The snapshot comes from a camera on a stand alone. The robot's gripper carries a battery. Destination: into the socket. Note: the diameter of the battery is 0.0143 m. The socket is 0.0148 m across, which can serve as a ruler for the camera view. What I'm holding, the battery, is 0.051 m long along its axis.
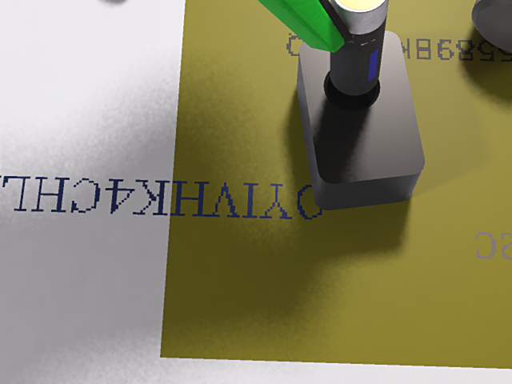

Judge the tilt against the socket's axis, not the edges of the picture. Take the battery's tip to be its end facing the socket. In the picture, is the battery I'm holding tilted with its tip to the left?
No
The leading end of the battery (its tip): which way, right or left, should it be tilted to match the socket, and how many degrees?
Left, 3°
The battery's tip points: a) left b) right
b
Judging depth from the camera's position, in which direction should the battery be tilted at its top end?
Away from the camera's position
